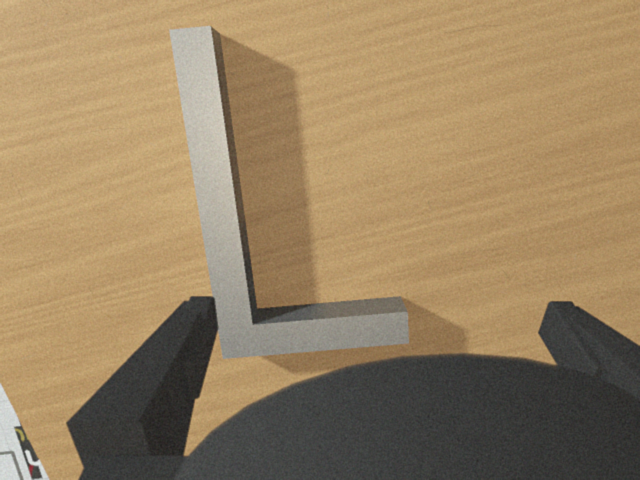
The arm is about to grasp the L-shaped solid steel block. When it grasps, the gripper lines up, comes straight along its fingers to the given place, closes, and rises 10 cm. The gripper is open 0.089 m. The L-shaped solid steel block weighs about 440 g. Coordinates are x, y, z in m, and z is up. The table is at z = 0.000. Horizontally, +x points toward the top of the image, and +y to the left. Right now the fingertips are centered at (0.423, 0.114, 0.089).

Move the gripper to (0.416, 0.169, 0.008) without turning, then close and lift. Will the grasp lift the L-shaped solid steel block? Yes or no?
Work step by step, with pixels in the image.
Open fingertips: (130, 252) and (330, 254)
Their height above the table: 0.008 m
Way in: clear.
The fingers overlap it by 0.011 m from their tips.
Width at the pads: 0.016 m
Once gripped, the pads press on it about 5° from head-on.
Weight: about 440 g
Center of mass: (259, 246)
The pads can hold that.
Answer: Yes

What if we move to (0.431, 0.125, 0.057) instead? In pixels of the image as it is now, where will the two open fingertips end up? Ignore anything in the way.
(201, 251) and (467, 255)

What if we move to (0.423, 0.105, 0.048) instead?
(263, 264) and (511, 268)

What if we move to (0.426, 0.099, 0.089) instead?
(272, 303) and (598, 307)

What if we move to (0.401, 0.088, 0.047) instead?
(311, 319) and (549, 322)

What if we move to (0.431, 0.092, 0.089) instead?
(296, 284) and (625, 289)

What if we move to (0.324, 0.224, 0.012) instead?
(36, 432) and (219, 434)

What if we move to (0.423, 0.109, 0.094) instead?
(231, 320) and (568, 324)
